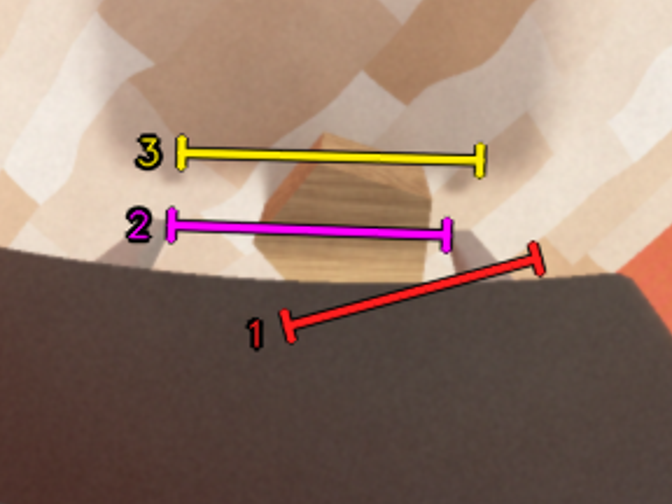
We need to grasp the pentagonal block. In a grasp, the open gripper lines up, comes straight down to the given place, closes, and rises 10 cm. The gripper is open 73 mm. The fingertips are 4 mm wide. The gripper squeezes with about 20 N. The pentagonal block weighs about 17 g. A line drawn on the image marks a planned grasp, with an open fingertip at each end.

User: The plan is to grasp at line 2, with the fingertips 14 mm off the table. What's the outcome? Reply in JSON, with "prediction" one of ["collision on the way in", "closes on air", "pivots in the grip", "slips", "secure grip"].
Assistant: {"prediction": "secure grip"}
